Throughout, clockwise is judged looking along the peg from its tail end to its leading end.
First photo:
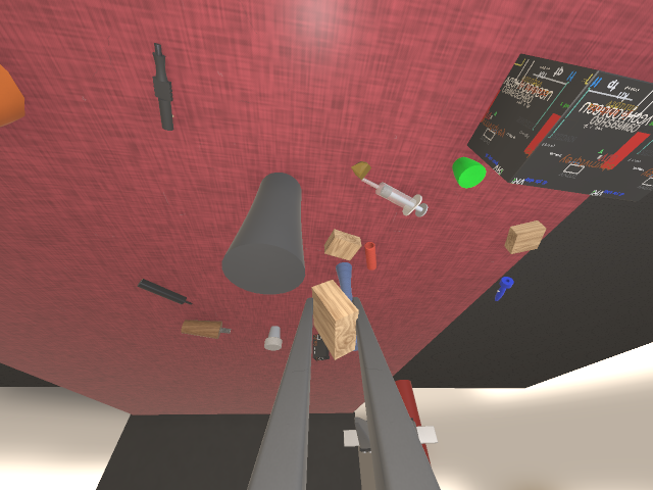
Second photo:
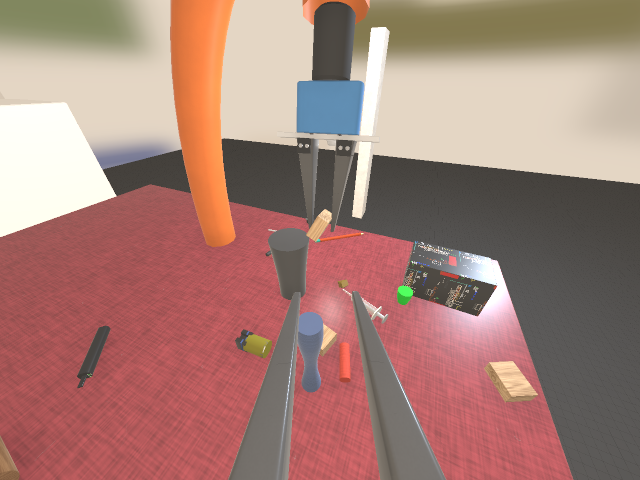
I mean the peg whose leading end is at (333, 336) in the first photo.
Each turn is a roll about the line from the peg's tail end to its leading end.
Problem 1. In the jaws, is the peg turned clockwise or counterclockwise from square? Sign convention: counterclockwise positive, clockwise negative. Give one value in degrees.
27
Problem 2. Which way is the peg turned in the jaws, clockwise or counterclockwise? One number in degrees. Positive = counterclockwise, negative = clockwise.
27
